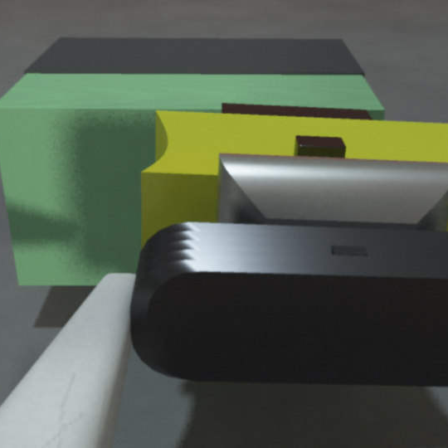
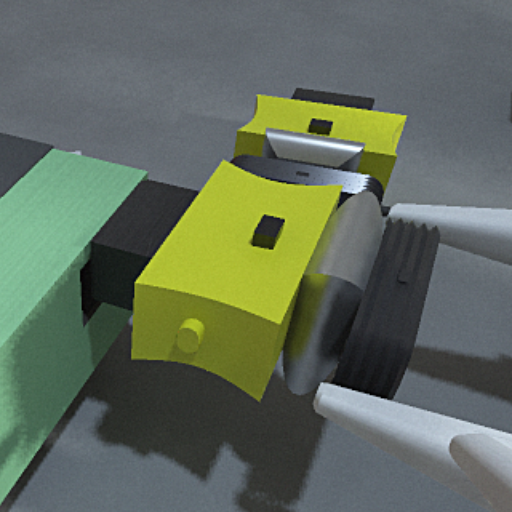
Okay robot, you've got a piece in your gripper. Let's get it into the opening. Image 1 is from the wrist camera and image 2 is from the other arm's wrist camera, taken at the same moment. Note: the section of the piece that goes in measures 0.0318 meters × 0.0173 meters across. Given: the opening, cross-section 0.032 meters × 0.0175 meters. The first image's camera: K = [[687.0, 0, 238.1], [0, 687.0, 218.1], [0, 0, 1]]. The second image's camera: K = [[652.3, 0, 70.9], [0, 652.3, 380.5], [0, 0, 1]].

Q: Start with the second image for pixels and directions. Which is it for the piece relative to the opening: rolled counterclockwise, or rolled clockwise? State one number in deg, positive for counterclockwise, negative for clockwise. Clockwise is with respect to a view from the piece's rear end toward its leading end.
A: -3
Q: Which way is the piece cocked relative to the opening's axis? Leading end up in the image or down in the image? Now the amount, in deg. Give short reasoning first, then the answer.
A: Leading end at [116, 237]
50 mm back along its center line: [311, 288]
If it were straight, that would be at [309, 292]
The difference has a component of 4.1 px up in the image
At about 4.42 px/mm, that's 4.1 / 4.42 = 0.9 mm
Its rear end leans asin(0.9 / 50) = 1° that way, so its leading end points down in the image
Final answer: 1 deg down
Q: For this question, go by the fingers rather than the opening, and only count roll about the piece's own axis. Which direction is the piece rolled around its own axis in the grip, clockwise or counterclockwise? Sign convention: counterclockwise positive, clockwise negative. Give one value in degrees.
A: -3
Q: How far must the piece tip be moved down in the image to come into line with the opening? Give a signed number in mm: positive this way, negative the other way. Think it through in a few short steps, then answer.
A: Leading end at [116, 237], opening at [111, 262]
Gap along the axis ≈ 0.9 mm
Pushed straight in, it lands at [113, 236]
Its miss has a component of 25.4 px up in the image
Scale that way ≈ 3.87 px/mm
Offset = 25.4 / 3.87 = 6.6 mm
Final answer: 6.6
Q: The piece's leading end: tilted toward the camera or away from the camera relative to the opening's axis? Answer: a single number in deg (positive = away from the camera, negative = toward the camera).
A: -1
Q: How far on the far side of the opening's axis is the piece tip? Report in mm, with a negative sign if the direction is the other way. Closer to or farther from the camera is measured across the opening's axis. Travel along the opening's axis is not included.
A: -4.1
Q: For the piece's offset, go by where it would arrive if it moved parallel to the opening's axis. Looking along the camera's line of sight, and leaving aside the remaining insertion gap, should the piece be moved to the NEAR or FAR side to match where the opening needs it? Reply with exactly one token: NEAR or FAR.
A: FAR
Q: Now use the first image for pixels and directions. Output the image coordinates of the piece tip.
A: [290, 141]
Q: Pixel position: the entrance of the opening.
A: [283, 171]
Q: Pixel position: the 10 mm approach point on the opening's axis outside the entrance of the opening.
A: [286, 188]
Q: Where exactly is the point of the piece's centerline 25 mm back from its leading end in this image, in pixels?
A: [303, 185]
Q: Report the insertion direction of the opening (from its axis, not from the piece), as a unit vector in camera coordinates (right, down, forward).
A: [-0.01, -0.45, 0.89]
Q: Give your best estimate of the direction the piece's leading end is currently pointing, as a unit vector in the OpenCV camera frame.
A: [-0.04, -0.45, 0.89]
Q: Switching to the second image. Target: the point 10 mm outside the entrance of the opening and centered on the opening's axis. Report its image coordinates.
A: [145, 272]
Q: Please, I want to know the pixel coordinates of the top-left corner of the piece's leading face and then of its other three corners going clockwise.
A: [141, 181], [138, 233], [91, 295], [90, 240]
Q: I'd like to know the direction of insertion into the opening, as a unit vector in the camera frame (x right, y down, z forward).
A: [-0.87, -0.33, 0.35]
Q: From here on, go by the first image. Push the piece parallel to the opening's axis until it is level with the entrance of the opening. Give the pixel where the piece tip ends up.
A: [289, 139]
